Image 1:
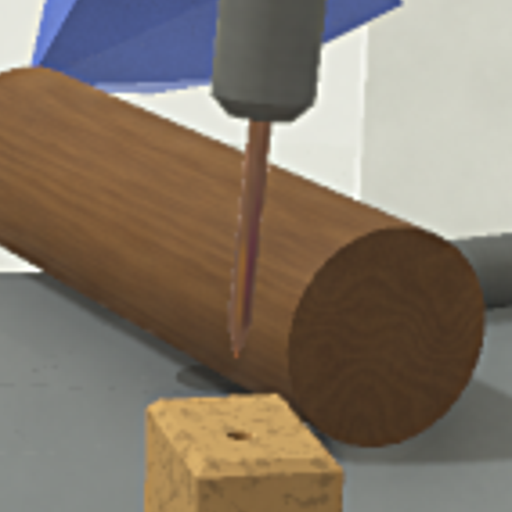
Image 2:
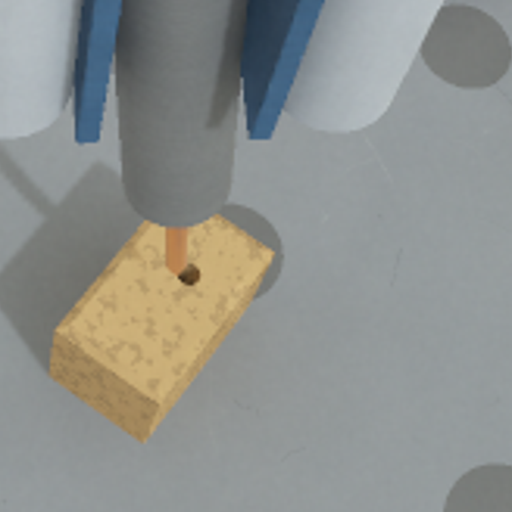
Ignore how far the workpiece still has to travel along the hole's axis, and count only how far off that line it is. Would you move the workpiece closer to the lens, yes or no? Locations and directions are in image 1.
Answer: Yes

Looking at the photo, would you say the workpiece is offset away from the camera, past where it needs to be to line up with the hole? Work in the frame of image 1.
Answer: Yes

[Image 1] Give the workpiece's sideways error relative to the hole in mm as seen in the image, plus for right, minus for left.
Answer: -0.7 mm

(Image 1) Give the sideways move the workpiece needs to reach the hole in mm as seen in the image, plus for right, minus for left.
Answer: +0.7 mm

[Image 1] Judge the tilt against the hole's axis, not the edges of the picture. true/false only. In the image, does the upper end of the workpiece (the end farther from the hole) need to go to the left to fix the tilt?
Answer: true

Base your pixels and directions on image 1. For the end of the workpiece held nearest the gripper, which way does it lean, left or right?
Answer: right

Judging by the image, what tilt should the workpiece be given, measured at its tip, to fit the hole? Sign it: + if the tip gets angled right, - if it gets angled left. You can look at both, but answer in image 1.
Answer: 4°

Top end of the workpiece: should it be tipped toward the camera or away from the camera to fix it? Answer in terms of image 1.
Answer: toward

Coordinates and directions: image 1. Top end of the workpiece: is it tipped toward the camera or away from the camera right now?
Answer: away

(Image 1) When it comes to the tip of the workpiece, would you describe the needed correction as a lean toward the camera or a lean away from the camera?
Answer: Away
